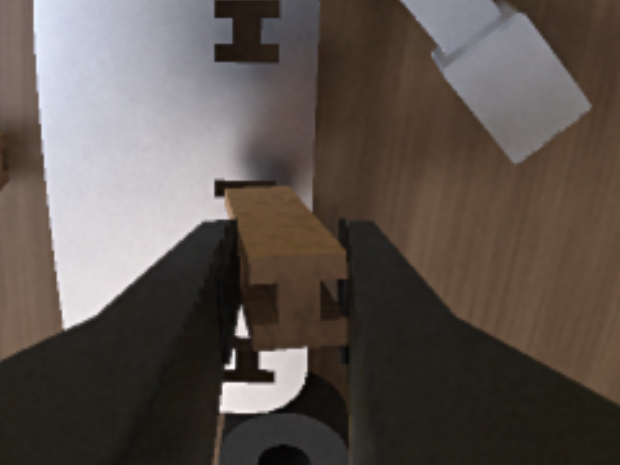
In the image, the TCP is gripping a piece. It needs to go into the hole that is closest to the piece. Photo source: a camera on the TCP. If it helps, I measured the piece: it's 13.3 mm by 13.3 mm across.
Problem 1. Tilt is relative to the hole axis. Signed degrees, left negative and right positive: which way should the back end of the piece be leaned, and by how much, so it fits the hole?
-7°
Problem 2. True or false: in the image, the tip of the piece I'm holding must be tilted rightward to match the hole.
True
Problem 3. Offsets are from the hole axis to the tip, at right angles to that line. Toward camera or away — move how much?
3.4 mm away from the camera.
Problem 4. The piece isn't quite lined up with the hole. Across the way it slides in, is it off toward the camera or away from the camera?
toward
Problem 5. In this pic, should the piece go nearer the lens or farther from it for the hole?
Farther
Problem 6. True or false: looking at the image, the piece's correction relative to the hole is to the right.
False
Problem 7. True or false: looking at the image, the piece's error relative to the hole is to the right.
True
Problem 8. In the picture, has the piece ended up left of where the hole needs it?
No
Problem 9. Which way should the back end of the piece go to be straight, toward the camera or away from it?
Away from the camera, by 14°.
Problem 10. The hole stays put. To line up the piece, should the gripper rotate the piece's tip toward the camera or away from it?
Rotate the tip 14° toward the camera.
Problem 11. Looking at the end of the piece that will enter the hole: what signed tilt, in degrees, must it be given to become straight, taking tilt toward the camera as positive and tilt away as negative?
14°
